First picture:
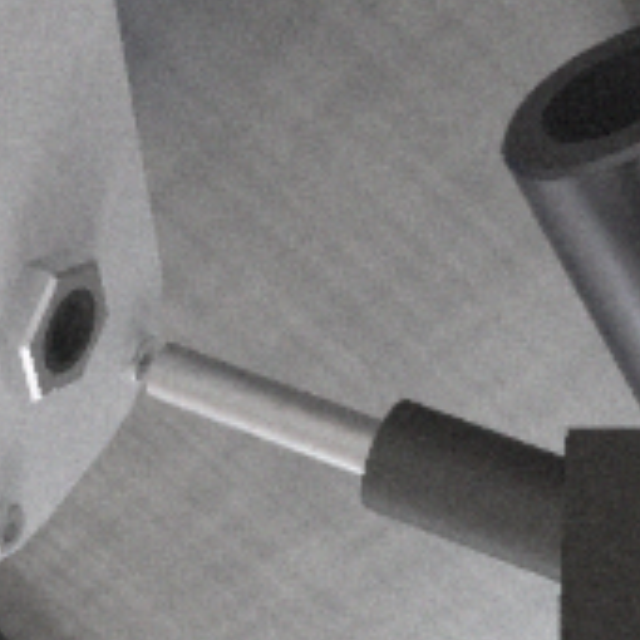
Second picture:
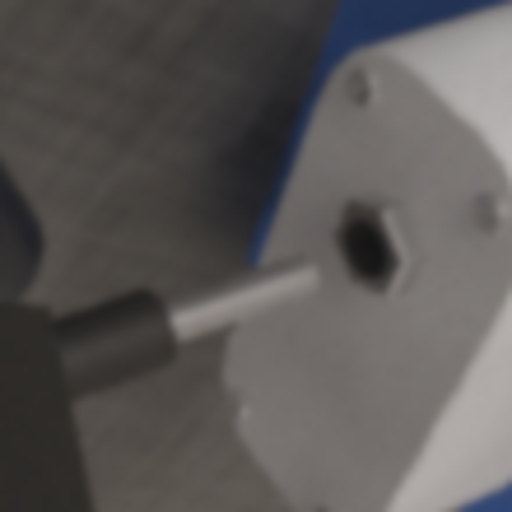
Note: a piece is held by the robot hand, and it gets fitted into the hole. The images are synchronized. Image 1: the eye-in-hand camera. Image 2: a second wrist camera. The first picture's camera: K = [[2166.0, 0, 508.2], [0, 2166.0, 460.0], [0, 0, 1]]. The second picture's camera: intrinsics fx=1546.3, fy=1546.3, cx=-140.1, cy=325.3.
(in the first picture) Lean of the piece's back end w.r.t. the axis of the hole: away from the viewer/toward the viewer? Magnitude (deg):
0°
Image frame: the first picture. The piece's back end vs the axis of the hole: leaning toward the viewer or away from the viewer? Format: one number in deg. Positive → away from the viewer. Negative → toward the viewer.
0
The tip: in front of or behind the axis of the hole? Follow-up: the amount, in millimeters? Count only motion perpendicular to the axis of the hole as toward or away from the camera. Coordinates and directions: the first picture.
In front, 0.1 mm
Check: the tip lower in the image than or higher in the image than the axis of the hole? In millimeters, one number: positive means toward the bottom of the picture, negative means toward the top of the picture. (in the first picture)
0.2
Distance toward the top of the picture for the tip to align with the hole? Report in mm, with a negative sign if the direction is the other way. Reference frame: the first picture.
0.2
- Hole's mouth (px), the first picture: (69, 331)
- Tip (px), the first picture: (155, 366)
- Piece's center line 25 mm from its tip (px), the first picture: (483, 490)
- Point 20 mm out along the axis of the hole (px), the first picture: (321, 426)
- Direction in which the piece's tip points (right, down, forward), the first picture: [-0.90, -0.33, 0.27]
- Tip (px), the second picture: (309, 272)
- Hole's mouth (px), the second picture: (366, 249)
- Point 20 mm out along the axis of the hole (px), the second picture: (197, 311)
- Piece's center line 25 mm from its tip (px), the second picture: (89, 351)
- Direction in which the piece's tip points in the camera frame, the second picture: [0.90, -0.30, 0.31]
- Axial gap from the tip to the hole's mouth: 7.1 mm
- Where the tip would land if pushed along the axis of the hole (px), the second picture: (368, 251)
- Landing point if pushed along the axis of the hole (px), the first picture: (67, 333)
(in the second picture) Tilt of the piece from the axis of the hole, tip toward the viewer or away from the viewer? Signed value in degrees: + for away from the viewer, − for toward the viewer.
0
